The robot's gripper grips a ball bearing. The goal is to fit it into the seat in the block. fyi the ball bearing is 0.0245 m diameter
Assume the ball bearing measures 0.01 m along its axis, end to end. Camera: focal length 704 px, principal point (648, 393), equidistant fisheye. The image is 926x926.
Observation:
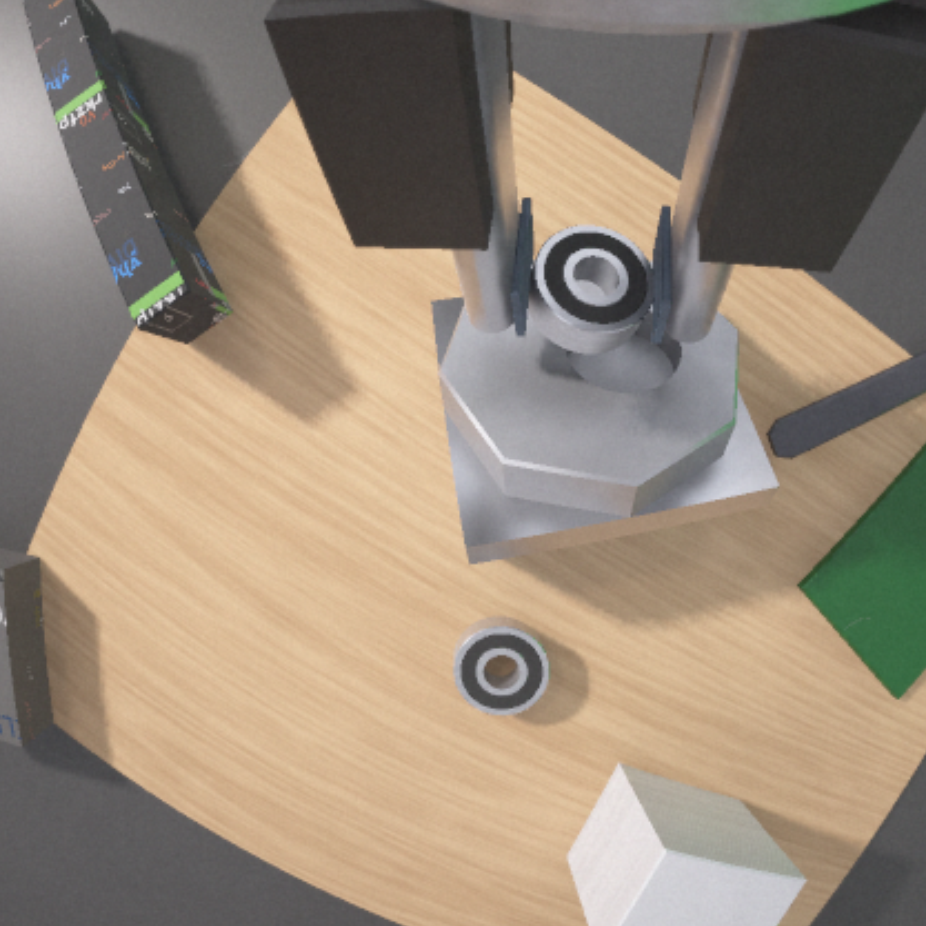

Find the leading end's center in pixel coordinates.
(584, 299)
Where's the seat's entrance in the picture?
(624, 346)
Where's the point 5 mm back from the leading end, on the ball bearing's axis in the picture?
(590, 287)
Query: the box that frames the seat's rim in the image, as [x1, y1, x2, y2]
[565, 304, 681, 393]
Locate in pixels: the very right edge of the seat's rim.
(681, 353)
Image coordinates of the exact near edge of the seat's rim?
(619, 392)
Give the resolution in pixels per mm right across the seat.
4.6
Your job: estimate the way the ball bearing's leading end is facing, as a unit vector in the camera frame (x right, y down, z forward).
[-0.31, 0.36, 0.88]
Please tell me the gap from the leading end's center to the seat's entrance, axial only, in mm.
12.2 mm
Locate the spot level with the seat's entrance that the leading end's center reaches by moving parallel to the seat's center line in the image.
(581, 338)
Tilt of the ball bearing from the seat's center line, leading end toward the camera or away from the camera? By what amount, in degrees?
away, 13 deg
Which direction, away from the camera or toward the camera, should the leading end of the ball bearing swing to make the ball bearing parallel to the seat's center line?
toward
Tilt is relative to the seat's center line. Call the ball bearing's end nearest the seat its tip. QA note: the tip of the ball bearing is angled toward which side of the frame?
Left
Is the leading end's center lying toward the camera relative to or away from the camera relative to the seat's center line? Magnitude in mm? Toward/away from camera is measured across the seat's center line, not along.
away, 0.7 mm
